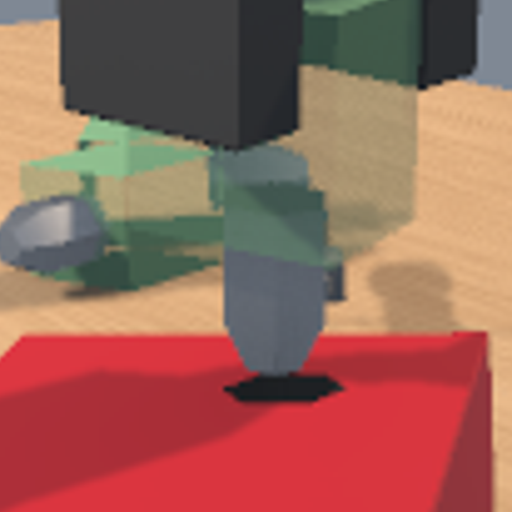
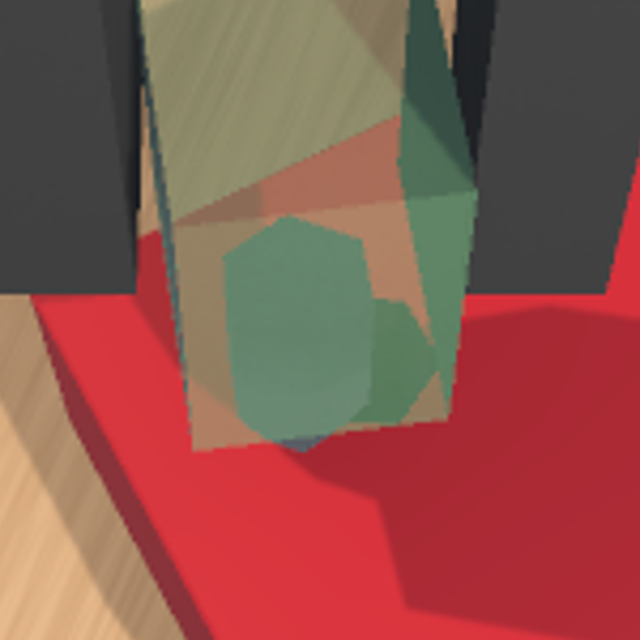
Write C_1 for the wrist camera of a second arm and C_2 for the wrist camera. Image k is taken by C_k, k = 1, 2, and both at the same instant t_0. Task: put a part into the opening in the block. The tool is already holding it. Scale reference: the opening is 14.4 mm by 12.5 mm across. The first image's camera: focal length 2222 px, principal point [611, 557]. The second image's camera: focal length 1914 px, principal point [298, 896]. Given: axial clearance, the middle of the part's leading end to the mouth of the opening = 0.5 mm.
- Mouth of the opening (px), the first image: [284, 388]
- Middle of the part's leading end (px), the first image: [273, 364]
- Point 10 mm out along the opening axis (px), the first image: [279, 302]
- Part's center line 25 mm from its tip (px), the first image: [274, 154]
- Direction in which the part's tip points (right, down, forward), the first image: [-0.07, 0.90, 0.43]
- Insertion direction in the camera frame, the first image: [0.01, 0.93, 0.36]
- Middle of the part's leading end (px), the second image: [298, 419]
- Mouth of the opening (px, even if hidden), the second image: [363, 360]
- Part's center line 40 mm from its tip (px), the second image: [298, 102]
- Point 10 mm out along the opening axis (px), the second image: [363, 303]
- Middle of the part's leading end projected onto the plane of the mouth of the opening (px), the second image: [298, 422]
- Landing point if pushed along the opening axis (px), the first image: [273, 368]
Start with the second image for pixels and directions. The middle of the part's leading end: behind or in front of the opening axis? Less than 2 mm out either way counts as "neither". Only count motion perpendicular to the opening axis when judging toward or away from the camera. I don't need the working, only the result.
In front
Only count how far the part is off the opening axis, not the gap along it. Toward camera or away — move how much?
6.0 mm away from the camera.
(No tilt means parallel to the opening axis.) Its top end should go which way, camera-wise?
Toward the camera.
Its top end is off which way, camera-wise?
Away from the camera.
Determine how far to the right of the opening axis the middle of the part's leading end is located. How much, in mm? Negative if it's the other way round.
-6.1
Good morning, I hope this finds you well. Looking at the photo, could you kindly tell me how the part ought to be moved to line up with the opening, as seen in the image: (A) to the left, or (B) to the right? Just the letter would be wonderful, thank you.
B
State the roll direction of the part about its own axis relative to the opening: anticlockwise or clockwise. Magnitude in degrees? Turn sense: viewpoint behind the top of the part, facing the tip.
Clockwise, 19°
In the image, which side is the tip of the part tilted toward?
Left
